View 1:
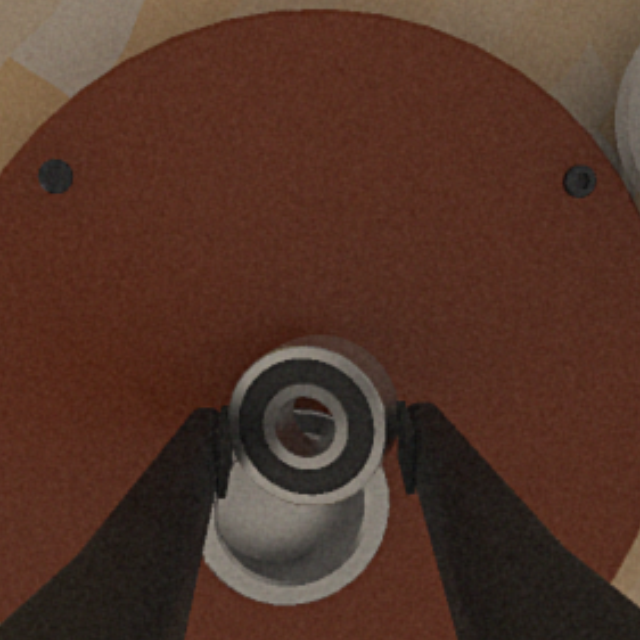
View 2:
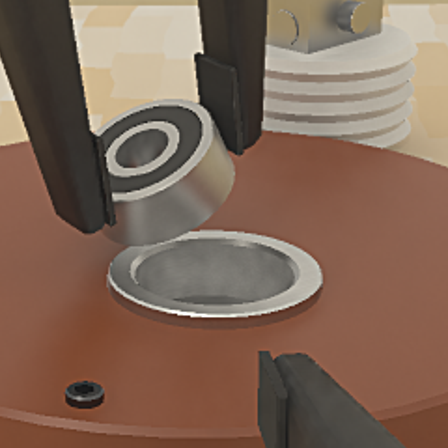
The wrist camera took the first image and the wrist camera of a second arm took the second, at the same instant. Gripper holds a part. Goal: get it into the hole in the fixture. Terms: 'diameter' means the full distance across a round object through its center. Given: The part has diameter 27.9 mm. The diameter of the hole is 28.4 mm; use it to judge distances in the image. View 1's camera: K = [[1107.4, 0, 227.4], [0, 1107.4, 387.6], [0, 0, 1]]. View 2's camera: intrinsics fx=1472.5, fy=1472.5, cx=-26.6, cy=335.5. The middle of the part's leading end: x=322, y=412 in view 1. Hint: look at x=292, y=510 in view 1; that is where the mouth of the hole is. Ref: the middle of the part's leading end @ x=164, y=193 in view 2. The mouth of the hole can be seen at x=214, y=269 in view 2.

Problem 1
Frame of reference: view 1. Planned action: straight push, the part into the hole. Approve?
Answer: No. Swing the part's rear end 28° right and 2° up in the image, pivoting on its leading end. Move the part 3.4 mm left and 20.2 mm down in the image. Then slide it straight in.
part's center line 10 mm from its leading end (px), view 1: x=307, y=425
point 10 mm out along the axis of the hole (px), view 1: x=304, y=526
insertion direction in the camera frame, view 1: [-0.16, -0.18, 0.97]
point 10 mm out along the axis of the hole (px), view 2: x=215, y=217
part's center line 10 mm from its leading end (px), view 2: x=144, y=154
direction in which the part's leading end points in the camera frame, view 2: [0.44, 0.66, 0.61]
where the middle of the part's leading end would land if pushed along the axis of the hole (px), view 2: x=163, y=231
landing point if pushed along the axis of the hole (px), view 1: x=311, y=403
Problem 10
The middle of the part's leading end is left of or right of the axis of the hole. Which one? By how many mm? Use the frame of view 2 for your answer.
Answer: left, 9.4 mm
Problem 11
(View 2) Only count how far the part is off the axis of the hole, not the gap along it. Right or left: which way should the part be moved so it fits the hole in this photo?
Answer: right
